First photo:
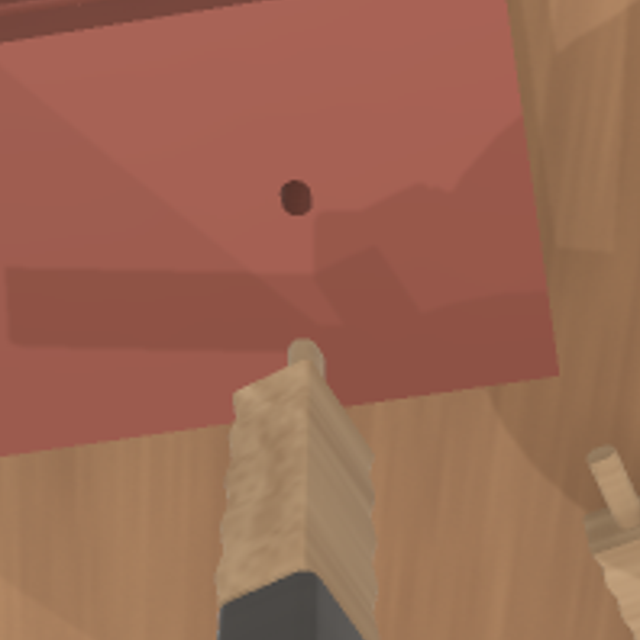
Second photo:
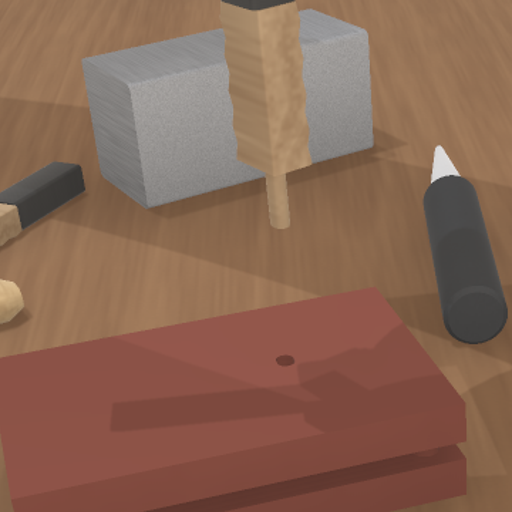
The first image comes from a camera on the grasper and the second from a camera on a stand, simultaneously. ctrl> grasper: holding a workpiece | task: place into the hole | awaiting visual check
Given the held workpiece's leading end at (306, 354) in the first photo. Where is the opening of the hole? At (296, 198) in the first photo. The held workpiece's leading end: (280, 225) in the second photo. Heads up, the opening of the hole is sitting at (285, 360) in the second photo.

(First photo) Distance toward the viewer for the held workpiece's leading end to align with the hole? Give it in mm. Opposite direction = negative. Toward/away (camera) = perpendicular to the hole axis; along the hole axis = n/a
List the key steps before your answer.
The first photo: tip at (306, 354), hole at (296, 198)
The second photo: tip at (280, 225), hole at (285, 360)
Let g be the gap along the axis, d the offset away from the first photo's camera, and s the offset to the right in the first photo
s ≈ 1.3 mm
In the first photo it looks 13.8 mm out along the axis: 0.48 g + 0.88 d - 0.01 s = 13.8
In the second photo it looks 22.1 mm out along the axis: 0.88 g - 0.47 d + 0.01 s = 22.1
Solving: g = 25.9 mm, d = 1.6 mm
Answer: 1.6

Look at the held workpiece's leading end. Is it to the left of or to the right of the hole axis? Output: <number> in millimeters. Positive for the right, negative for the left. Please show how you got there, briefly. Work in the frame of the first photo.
Tip at (306, 354), hole at (296, 198)
Gap along the axis ≈ 26.0 mm
Pushed straight in, it lands at (308, 213)
Its miss has a component of 13.0 px to the right
Scale that way ≈ 9.81 px/mm
Offset = 13.0 / 9.81 = 1.3 mm
Answer: 1.3

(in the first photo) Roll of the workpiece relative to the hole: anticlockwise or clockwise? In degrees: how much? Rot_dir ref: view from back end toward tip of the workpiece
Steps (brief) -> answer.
Across its tip, its midline runs from (293, 361) to (319, 348)
Matched to the hole, that would run from (291, 357) to (321, 352)
So it's rolled about 19° anticlockwise
Answer: Anticlockwise, 19 deg

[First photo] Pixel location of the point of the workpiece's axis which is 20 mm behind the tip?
(301, 496)

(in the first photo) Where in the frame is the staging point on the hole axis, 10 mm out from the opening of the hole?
(294, 247)

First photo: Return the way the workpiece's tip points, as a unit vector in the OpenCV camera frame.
[0.01, -0.41, 0.91]

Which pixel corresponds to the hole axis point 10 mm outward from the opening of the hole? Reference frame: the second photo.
(280, 309)

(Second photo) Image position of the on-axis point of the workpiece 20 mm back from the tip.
(268, 103)

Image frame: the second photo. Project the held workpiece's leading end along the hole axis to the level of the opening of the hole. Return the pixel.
(293, 364)
